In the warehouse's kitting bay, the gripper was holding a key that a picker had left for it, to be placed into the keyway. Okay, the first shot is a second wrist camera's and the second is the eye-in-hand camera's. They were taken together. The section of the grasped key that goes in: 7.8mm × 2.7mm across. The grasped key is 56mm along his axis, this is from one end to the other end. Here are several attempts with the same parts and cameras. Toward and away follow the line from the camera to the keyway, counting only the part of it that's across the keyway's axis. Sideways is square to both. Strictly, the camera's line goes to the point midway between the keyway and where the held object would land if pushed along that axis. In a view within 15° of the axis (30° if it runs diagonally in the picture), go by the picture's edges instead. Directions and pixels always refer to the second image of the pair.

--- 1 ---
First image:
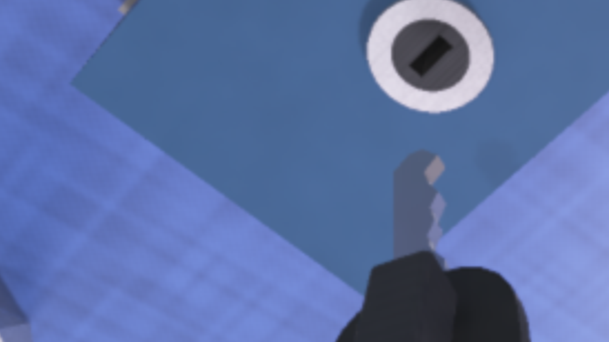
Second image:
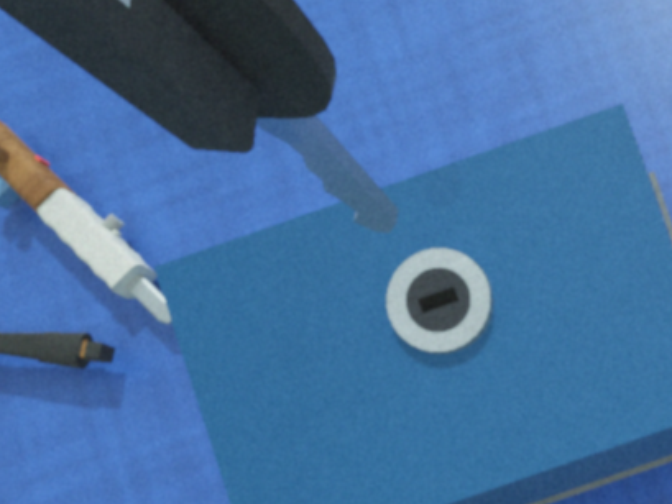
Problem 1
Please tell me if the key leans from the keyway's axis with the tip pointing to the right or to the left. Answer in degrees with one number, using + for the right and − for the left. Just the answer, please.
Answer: 1.7
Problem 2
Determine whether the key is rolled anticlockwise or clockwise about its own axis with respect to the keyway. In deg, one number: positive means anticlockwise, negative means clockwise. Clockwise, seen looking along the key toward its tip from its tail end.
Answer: -22.8
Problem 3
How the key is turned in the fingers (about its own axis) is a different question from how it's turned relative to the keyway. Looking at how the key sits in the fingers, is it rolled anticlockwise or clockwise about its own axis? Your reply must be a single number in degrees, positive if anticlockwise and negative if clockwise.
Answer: 0.1
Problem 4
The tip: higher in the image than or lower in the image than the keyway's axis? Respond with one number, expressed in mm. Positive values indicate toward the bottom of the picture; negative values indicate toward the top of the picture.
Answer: -5
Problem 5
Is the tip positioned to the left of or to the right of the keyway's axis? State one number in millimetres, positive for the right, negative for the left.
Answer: 2

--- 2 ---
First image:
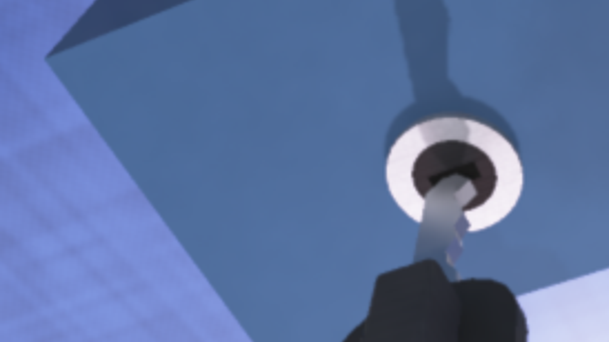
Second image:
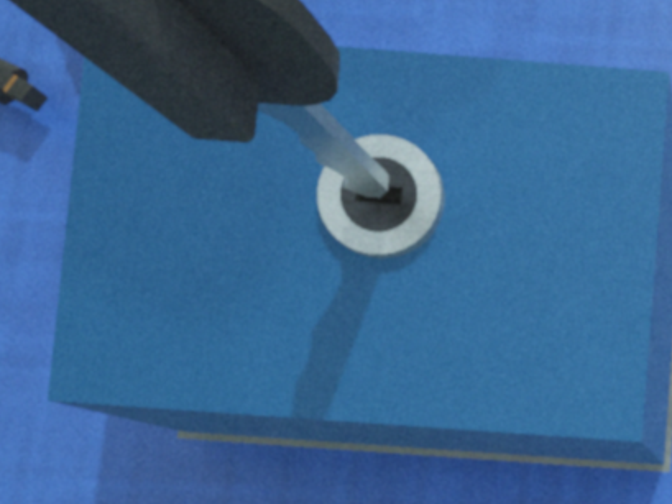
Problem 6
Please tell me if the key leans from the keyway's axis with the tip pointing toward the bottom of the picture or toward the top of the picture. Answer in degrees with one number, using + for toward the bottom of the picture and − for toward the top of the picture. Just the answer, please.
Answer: 0.0
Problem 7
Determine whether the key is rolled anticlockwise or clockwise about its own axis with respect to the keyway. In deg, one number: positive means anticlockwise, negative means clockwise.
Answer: 0.0
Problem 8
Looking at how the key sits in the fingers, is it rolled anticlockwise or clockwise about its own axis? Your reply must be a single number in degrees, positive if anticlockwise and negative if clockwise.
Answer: 0.0
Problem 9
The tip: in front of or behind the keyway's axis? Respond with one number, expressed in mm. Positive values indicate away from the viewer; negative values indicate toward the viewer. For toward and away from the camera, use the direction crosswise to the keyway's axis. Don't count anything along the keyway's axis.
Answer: 0
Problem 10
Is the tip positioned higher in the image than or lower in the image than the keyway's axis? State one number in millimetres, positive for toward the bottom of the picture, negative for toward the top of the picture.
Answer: 0

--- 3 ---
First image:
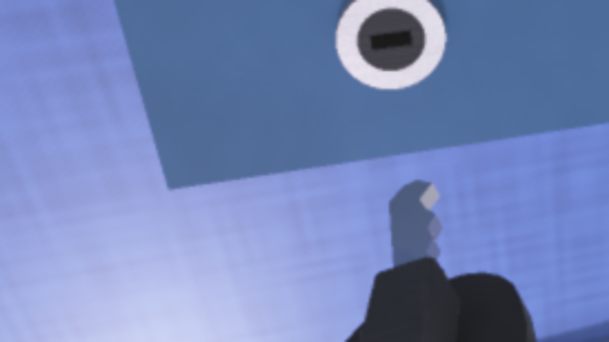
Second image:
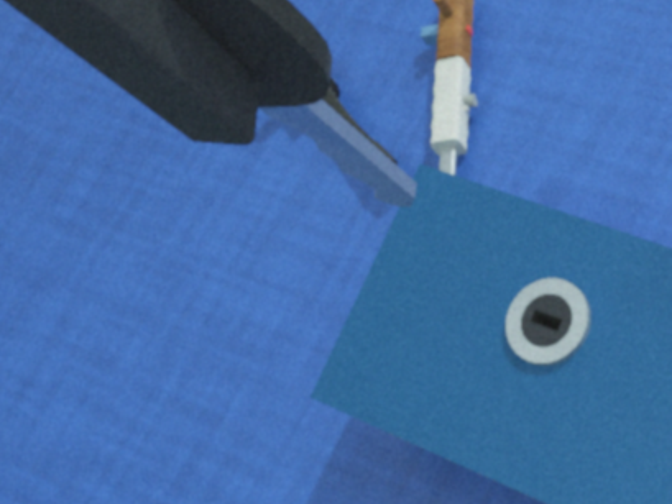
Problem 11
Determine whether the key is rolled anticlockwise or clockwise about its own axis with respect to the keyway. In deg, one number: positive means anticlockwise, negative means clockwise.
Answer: 19.7
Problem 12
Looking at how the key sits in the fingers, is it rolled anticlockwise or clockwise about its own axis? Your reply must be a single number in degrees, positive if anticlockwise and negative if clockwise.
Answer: 0.3
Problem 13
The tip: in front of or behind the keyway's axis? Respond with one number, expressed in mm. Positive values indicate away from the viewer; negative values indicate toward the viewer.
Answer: -3

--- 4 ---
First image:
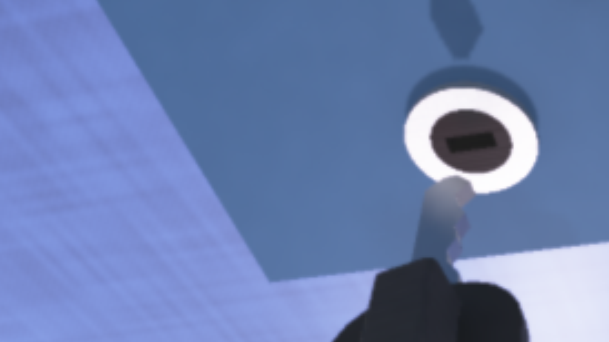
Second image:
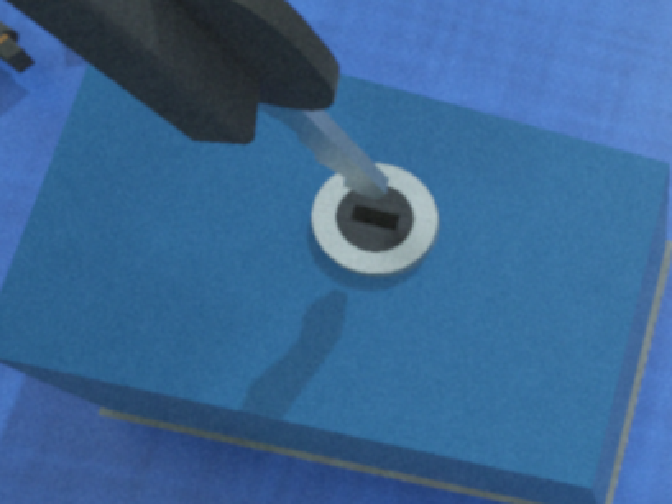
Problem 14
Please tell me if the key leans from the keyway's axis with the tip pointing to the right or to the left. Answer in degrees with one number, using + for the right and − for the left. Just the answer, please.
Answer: 9.6
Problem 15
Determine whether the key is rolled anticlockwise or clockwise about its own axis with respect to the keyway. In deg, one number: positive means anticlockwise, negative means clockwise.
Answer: 1.3
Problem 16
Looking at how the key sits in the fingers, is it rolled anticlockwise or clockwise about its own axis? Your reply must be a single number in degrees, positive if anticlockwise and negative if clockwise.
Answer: -6.6
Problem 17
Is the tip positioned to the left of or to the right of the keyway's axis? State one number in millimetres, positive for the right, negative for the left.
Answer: 2

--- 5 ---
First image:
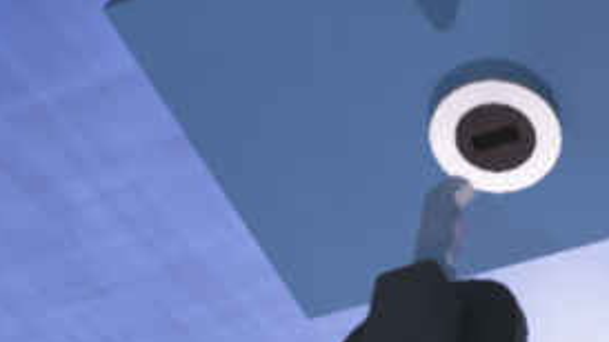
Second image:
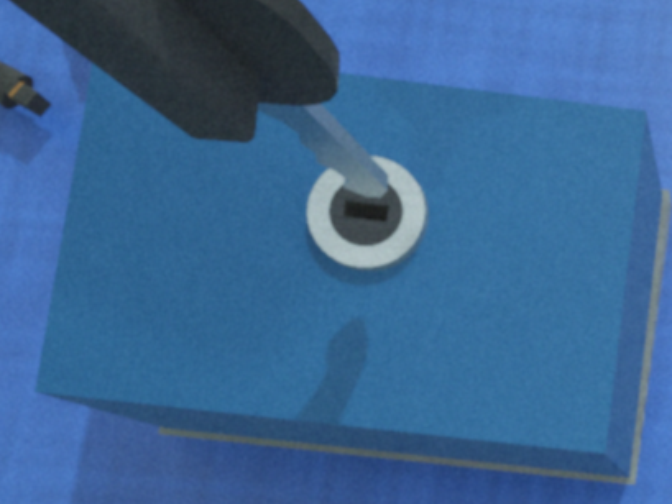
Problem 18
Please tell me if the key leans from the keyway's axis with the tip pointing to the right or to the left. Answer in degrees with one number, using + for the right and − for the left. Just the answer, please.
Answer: 2.2
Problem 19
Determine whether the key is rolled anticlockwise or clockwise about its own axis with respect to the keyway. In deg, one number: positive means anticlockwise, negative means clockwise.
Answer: 2.0
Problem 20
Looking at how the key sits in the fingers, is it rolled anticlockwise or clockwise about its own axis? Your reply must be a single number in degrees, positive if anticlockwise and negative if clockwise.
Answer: 0.0
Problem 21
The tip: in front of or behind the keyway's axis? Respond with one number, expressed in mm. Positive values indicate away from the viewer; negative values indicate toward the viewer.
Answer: -5
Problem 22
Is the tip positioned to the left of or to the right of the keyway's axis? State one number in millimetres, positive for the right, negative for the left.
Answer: 4

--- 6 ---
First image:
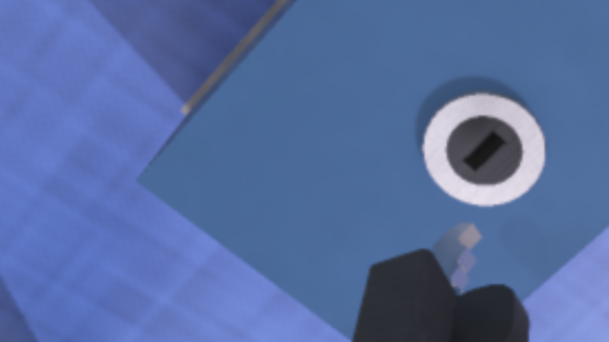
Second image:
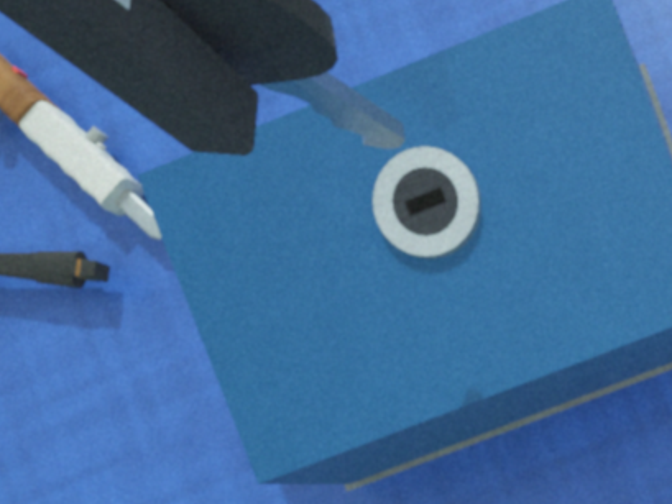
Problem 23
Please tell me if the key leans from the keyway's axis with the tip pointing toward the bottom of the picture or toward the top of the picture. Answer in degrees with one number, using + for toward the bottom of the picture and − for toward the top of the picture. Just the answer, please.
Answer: -4.9
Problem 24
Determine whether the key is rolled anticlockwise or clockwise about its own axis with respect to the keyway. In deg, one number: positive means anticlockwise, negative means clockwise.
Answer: -15.8
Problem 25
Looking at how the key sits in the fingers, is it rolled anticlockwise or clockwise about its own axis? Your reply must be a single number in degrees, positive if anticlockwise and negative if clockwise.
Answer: 7.6
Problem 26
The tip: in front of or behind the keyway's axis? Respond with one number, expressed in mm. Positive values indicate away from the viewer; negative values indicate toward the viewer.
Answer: -2
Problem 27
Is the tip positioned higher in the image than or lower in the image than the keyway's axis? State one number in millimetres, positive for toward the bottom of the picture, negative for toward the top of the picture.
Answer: -5
